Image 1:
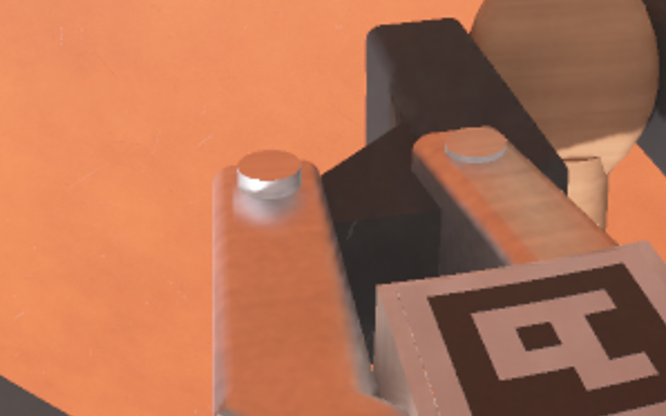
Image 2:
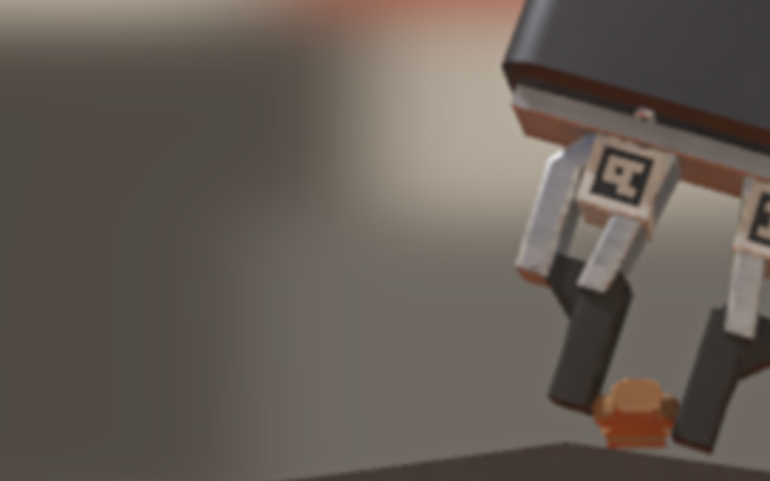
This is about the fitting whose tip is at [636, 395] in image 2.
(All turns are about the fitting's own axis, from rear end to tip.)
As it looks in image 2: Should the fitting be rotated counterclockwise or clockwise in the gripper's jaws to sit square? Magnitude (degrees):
Clockwise, 17.9 degrees
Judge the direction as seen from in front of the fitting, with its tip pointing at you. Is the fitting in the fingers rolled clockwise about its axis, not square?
No
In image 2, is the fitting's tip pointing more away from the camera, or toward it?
Toward
